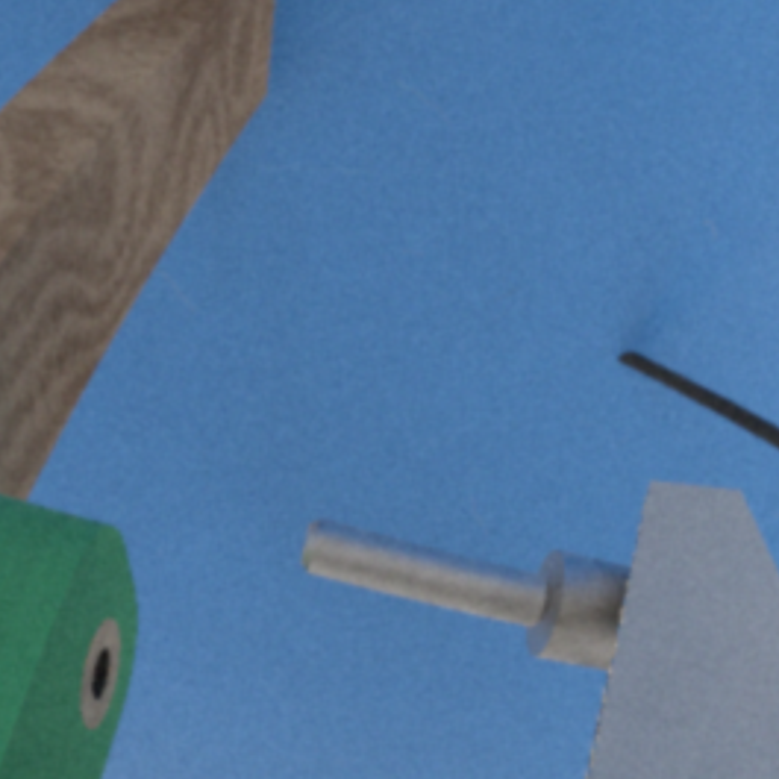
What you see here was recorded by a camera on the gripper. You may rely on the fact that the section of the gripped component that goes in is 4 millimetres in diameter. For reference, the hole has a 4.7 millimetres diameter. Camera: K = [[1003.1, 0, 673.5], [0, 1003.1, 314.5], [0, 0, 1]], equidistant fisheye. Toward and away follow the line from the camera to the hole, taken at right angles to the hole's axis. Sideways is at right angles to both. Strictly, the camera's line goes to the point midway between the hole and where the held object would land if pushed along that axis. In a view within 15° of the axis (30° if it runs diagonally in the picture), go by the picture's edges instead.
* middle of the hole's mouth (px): (100, 673)
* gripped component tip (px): (305, 542)
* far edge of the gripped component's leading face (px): (304, 544)
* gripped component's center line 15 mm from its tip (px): (505, 593)
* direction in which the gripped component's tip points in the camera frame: [-0.90, -0.30, -0.33]
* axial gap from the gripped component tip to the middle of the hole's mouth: 17.4 mm
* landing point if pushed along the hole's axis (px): (79, 487)

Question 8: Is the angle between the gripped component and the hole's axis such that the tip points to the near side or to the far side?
near side

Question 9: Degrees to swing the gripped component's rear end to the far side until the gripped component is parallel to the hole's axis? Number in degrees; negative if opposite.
-10

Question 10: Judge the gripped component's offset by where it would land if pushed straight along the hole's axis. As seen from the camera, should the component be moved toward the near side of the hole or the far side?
far

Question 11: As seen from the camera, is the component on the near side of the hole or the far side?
near

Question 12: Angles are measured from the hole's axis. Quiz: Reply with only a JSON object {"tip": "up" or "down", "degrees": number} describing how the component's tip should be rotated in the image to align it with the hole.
{"tip": "down", "degrees": 2}
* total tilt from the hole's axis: 10°
